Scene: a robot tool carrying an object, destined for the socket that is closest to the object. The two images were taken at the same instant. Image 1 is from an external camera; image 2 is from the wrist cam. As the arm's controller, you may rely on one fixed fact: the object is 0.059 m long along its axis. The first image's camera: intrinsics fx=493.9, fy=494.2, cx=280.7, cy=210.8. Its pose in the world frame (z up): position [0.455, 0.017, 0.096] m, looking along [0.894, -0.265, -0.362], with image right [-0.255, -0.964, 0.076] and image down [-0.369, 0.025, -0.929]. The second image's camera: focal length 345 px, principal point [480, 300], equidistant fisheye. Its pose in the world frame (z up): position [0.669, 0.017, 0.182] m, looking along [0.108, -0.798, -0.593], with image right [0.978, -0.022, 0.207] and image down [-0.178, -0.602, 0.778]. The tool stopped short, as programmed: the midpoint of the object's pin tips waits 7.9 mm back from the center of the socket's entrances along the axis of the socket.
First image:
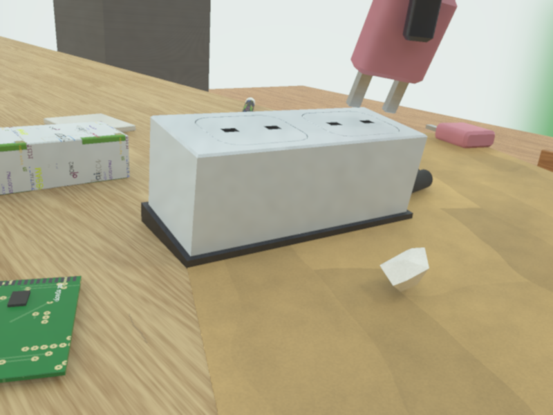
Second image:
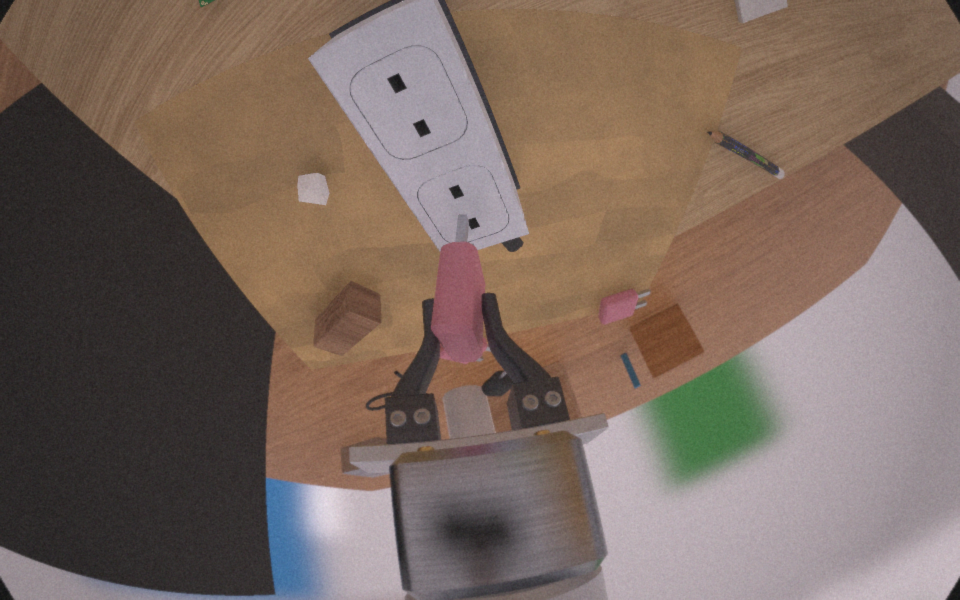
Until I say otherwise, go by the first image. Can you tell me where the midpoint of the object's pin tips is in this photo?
[370, 108]
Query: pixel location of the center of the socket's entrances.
[350, 122]
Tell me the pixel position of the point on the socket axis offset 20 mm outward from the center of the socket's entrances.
[359, 83]
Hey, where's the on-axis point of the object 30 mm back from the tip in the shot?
[395, 51]
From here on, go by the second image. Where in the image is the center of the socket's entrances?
[465, 208]
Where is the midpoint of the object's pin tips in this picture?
[467, 233]
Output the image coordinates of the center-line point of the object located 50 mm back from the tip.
[459, 328]
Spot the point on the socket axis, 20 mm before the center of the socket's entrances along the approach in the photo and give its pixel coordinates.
[468, 236]
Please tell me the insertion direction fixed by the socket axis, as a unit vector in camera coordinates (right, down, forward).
[-0.10, -0.81, 0.57]
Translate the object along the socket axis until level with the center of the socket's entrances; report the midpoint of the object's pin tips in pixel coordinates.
[466, 222]
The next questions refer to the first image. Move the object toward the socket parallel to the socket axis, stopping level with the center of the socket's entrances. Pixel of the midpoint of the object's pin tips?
[367, 123]
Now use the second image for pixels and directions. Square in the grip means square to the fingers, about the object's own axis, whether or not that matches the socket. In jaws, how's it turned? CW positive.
-11°
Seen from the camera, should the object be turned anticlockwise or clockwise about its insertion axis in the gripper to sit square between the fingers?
Clockwise
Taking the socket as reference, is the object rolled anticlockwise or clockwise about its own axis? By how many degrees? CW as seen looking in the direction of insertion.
clockwise, 12°
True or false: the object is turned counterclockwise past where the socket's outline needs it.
False
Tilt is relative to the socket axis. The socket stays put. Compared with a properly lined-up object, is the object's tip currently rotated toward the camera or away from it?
The tip is rotated 7° toward the camera.
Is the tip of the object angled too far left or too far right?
Too far right
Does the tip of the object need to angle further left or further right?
Further left
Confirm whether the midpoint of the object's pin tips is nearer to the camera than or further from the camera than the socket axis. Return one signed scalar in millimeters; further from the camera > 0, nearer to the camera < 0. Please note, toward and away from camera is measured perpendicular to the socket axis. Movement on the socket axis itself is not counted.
9.3
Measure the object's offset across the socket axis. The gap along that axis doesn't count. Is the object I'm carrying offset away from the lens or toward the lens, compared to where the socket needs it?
It's offset away from the lens.
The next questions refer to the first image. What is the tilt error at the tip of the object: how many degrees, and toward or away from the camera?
5° away from the camera
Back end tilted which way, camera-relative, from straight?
Toward the camera.
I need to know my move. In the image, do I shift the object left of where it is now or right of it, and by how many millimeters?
Left of it, 8.3 mm
